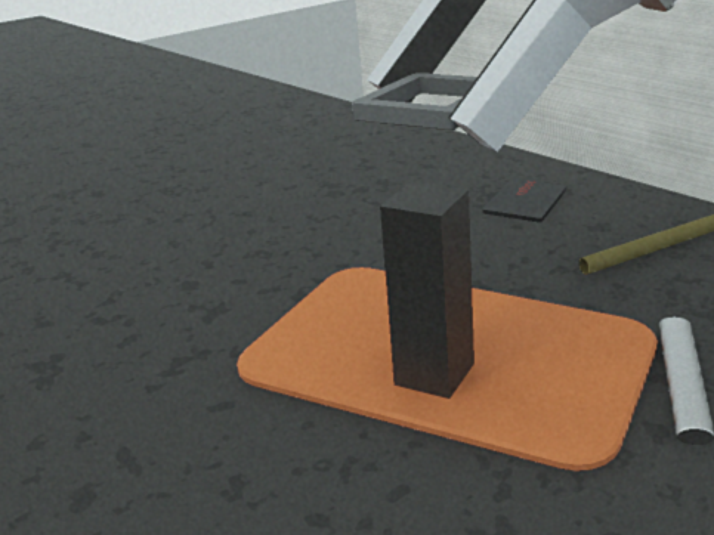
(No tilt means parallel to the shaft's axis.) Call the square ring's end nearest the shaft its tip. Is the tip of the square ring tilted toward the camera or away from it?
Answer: toward
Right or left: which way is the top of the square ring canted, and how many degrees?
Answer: Left, 3 degrees
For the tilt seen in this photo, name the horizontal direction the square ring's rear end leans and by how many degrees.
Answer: Left, 3°
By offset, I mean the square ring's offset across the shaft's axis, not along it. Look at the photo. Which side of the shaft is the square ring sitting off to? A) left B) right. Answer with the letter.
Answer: B
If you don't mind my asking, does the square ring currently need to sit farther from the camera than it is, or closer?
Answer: farther
